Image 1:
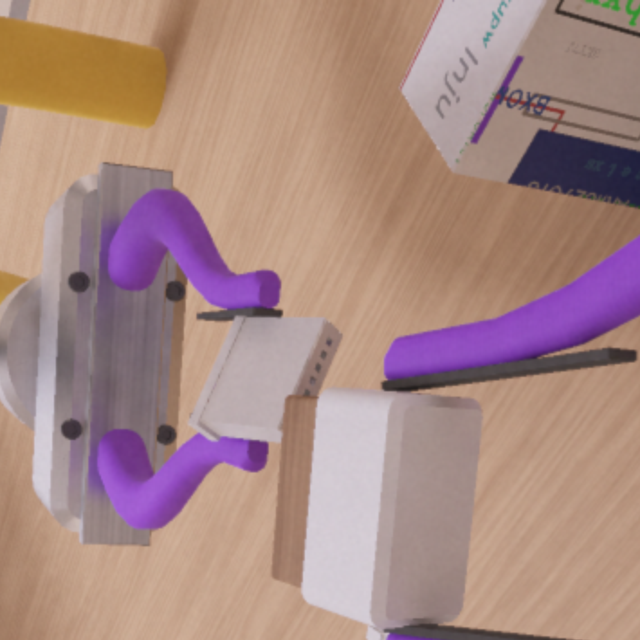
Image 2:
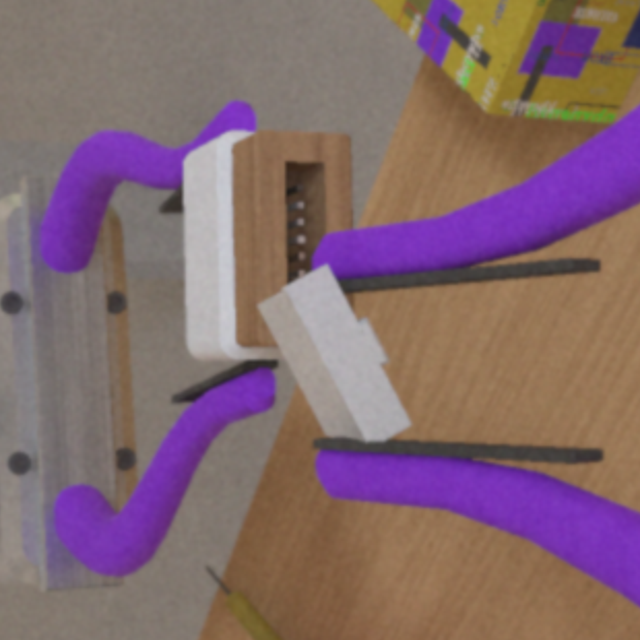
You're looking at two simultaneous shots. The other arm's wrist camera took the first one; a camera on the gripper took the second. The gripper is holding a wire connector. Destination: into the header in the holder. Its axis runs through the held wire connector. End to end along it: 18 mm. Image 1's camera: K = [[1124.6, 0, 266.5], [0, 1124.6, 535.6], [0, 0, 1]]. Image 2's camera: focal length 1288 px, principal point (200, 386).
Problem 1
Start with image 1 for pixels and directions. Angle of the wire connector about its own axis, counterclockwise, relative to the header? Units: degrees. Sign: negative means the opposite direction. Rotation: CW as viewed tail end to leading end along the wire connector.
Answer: 27.1
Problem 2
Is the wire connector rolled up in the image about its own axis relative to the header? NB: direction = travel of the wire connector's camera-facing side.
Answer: Yes
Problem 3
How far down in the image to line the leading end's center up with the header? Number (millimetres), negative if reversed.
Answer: 14
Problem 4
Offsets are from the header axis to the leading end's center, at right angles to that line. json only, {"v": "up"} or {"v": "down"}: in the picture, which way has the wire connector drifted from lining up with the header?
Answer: {"v": "up"}
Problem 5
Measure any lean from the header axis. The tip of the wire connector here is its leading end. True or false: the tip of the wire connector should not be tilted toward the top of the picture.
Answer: True
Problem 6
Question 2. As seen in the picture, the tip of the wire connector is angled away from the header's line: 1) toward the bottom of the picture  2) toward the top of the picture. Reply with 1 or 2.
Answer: 2
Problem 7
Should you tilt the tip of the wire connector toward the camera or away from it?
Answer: toward
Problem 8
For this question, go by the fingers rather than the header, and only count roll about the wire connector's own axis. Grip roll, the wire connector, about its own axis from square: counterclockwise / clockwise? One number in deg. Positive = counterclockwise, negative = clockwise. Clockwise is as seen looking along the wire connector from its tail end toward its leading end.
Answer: 27.2
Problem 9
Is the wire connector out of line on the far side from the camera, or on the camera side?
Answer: On the camera side, 2 mm.
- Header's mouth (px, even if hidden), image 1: (312, 487)
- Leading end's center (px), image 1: (312, 380)
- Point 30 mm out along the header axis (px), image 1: (197, 463)
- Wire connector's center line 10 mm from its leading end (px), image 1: (260, 377)
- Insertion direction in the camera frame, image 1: [0.57, 0.16, -0.81]
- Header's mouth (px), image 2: (306, 237)
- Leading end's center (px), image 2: (308, 361)
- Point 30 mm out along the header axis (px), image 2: (431, 204)
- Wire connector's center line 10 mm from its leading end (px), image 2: (329, 358)
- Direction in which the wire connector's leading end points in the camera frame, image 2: [-0.15, 0.01, 0.99]
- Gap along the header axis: 1 mm
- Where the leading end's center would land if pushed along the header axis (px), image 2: (304, 361)
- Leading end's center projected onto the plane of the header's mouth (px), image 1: (317, 381)
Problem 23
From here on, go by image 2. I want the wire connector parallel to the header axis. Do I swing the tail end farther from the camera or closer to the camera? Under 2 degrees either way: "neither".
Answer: Farther
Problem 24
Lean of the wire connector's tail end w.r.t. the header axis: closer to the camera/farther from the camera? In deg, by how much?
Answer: 9.2 degrees closer
